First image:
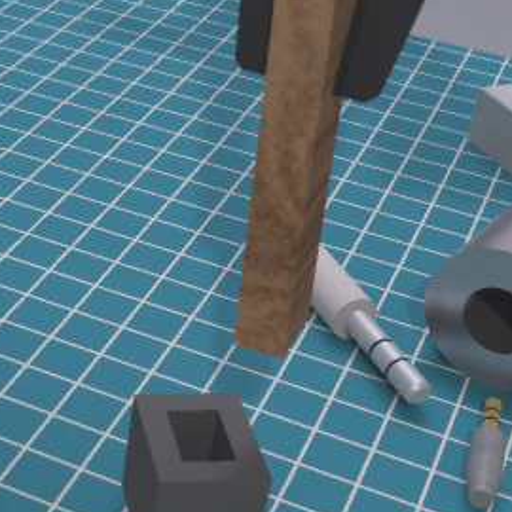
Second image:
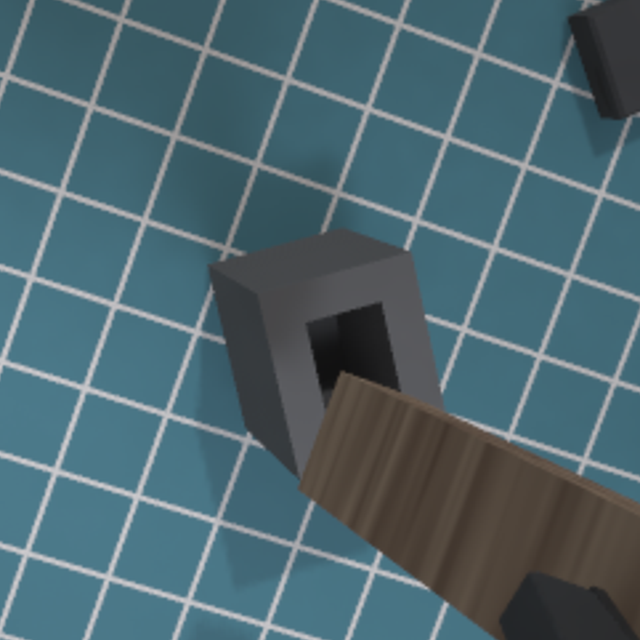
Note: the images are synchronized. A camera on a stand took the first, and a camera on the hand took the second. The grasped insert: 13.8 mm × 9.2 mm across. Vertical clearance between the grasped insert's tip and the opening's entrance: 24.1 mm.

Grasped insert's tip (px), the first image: [271, 330]
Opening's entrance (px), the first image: [200, 435]
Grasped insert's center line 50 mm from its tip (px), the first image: [305, 83]
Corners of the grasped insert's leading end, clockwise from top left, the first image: [260, 303], [308, 318], [282, 359], [233, 343]
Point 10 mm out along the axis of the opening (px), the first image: [207, 393]
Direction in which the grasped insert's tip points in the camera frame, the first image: [0.00, 0.84, 0.55]
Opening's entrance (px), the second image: [355, 366]
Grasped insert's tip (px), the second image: [356, 443]
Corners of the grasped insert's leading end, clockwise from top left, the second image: [340, 371], [414, 397], [371, 514], [297, 489]
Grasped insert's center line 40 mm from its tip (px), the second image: [573, 573]
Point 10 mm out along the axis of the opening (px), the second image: [387, 386]
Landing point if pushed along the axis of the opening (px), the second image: [283, 387]
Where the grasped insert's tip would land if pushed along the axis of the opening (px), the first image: [250, 434]

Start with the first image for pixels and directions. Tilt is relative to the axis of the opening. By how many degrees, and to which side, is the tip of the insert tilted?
3° to the right

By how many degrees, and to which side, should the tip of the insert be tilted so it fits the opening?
3° to the left

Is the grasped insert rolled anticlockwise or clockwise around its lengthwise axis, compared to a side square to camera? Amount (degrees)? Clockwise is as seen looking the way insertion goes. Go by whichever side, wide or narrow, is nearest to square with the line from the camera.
Clockwise, 15°

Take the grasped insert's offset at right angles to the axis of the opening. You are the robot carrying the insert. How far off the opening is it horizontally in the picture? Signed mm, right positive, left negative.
+9.2 mm

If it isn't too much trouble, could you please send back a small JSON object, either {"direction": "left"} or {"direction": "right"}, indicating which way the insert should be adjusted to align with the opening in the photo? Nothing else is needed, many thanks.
{"direction": "left"}

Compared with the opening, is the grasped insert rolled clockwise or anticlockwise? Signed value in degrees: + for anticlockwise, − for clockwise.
-35

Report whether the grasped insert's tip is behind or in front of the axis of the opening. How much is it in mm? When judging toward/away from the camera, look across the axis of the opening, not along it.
Behind, 3.4 mm

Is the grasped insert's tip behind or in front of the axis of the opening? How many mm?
Behind, 3.4 mm

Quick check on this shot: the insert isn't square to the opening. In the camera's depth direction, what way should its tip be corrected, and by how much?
Toward the camera, 2°

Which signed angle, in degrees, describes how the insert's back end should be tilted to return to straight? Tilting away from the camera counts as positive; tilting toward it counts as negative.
+2°

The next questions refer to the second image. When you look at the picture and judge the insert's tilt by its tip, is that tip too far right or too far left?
The tip is too far left.

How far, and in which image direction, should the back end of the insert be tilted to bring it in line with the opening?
3° to the left

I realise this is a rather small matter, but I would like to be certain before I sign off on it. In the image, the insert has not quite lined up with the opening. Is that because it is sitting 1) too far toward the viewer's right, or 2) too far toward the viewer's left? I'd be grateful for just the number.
2
